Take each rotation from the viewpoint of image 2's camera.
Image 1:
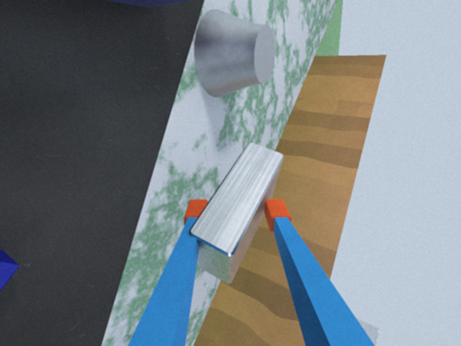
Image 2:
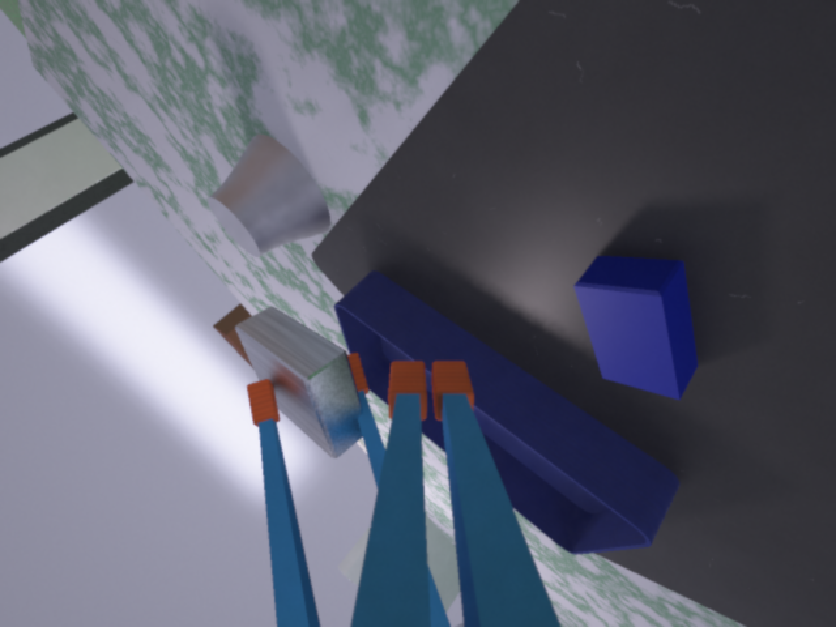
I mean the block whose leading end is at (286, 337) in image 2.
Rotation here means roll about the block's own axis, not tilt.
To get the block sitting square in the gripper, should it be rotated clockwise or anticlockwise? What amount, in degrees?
28° clockwise
